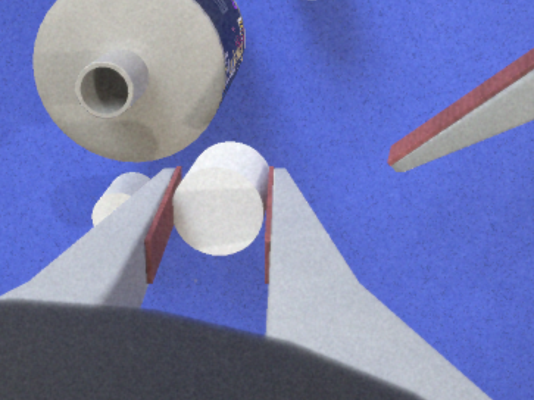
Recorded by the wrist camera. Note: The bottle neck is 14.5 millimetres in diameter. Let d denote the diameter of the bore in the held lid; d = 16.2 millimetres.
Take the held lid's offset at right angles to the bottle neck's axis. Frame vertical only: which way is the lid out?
Toward the bottom

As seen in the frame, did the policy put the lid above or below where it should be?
Below

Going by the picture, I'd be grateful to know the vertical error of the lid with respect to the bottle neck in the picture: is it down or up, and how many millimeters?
Down, 19.4 mm

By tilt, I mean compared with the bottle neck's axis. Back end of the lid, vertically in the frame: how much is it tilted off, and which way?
3°, up

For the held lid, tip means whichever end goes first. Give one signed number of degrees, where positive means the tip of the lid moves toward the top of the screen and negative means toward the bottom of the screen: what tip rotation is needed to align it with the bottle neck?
3

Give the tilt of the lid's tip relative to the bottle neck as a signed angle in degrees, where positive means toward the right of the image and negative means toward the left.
+2°

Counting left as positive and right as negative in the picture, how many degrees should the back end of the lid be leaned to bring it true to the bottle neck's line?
-2°

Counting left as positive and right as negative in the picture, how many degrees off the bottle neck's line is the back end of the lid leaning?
2°

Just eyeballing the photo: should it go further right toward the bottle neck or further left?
It should go further left.

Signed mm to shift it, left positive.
32.1 mm

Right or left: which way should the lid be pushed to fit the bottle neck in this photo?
It should be pushed to the left.
